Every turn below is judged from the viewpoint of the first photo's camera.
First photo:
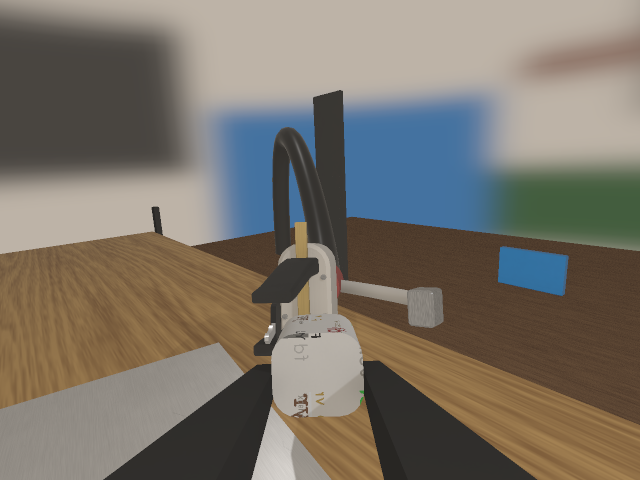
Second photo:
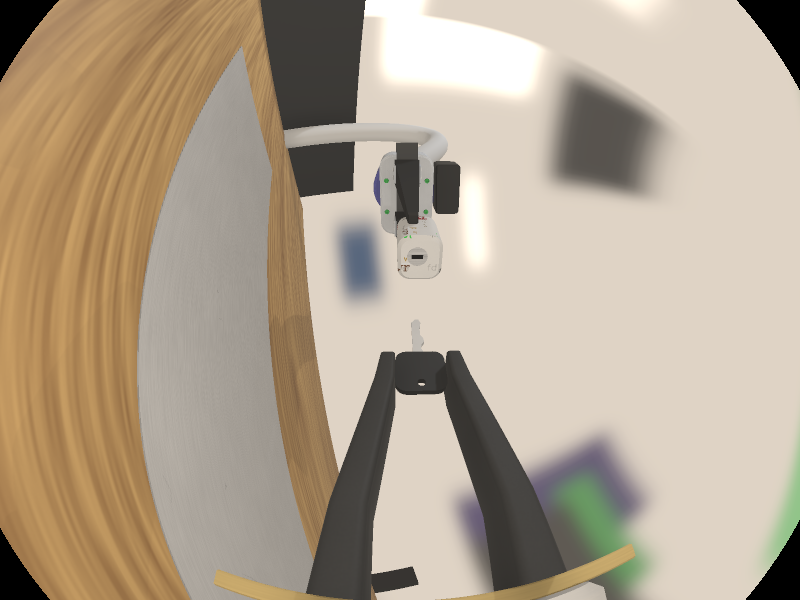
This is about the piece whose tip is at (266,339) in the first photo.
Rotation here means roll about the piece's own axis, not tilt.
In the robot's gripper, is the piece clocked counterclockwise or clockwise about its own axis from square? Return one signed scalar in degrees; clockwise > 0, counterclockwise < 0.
0
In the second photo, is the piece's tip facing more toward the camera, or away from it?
Away
